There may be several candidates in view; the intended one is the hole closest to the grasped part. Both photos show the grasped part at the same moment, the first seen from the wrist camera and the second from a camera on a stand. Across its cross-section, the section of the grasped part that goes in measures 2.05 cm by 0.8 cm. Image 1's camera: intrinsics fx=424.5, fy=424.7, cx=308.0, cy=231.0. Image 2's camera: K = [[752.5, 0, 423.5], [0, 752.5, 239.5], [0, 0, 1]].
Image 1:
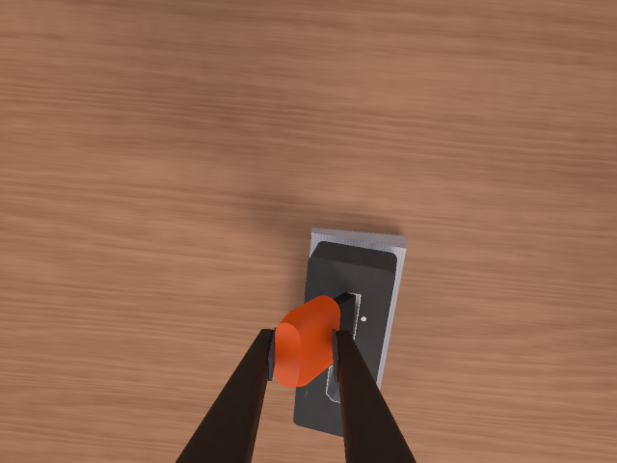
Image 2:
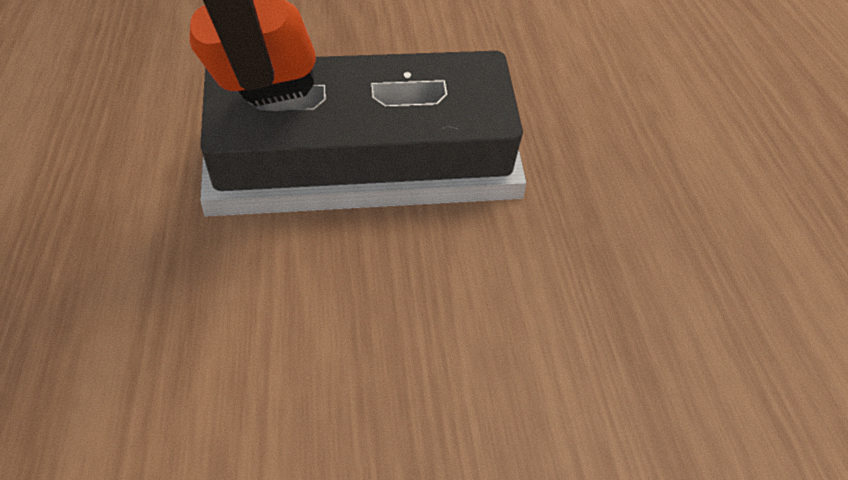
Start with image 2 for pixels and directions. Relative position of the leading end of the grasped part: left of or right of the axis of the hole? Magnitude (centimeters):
Left, 0.2 cm
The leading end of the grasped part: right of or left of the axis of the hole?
Left
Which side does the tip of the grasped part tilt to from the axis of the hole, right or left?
Right
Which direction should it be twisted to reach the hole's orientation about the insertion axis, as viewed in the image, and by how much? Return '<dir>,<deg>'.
clockwise,6
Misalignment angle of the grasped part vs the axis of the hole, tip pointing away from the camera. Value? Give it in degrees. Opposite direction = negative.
19
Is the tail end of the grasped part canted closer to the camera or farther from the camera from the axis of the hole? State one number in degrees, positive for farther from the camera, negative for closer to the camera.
-19
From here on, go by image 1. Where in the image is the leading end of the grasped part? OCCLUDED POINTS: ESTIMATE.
(345,316)
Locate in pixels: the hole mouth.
(346,315)
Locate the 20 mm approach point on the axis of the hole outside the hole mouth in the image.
(338,343)
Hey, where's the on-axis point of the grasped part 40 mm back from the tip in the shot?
(288,354)
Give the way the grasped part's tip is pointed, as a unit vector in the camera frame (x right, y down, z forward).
[0.54, -0.15, 0.83]
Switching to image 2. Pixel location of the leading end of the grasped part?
(278,88)
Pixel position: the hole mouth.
(287,98)
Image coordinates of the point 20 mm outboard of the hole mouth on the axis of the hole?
(280,46)
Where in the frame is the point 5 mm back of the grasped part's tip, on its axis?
(274,81)
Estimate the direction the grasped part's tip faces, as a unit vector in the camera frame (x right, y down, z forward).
[0.04, 0.20, 0.98]
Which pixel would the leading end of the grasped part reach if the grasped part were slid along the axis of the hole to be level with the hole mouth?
(280,99)
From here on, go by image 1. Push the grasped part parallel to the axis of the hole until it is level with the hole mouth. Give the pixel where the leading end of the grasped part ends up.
(346,311)
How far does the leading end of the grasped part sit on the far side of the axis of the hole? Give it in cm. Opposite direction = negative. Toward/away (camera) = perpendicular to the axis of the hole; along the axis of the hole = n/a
-0.2
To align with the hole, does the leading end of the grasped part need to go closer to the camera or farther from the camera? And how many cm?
Farther, 0.2 cm
